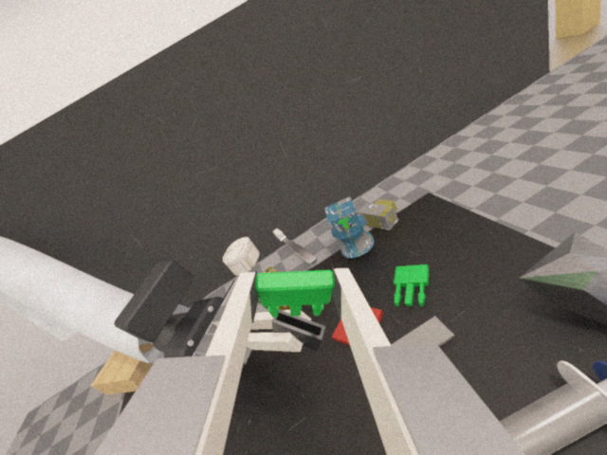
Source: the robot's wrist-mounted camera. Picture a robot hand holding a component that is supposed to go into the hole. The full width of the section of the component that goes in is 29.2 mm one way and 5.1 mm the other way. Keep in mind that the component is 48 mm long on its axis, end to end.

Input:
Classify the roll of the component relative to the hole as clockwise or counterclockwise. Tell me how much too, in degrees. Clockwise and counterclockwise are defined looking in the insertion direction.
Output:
23° counterclockwise
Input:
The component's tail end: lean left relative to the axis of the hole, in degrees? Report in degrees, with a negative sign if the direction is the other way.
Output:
1
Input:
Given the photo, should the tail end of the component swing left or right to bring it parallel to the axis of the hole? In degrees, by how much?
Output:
1° right
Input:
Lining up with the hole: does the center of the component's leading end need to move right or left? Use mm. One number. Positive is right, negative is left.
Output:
2.4
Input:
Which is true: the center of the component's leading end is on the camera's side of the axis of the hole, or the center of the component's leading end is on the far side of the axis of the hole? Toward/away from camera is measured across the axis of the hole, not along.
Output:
Camera's side
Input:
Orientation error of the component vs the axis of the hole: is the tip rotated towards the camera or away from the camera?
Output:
Away
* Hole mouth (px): (298, 323)
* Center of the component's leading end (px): (295, 311)
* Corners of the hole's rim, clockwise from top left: (278, 312), (322, 327), (319, 336), (275, 319)
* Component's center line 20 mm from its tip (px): (295, 300)
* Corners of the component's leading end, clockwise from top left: (272, 308), (318, 306), (319, 315), (272, 317)
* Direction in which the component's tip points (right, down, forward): [-0.02, 0.53, 0.85]
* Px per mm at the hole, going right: 1.6
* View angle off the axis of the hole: 21°
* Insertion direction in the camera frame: [-0.06, 0.63, 0.77]
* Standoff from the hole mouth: 24.8 mm
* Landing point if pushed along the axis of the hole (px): (294, 327)
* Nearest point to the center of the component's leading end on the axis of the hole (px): (300, 307)
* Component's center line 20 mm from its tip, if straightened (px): (297, 296)
